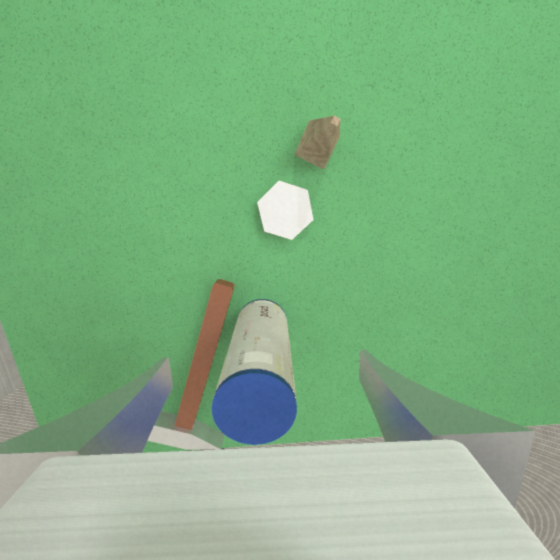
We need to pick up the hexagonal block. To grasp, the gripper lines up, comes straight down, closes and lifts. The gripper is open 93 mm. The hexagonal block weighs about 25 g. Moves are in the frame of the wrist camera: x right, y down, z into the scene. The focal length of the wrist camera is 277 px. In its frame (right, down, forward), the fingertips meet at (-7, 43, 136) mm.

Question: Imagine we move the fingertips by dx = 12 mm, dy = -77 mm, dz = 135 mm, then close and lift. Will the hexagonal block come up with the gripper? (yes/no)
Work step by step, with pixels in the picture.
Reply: Open fingertips: (237, 246) and (332, 243)
Their height above the table: 8 mm
Way in: clear.
The fingers overlap it by 7 mm from their tips.
They only catch its edge, so the first finger pushes it aside.
Answer: no

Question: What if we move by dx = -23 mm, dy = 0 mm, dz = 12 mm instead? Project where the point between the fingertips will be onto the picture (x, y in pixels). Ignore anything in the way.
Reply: (224, 361)

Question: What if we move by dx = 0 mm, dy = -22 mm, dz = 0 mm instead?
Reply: (265, 323)

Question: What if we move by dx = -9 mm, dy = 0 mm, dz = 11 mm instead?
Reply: (249, 361)

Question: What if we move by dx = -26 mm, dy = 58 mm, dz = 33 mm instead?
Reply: (225, 445)
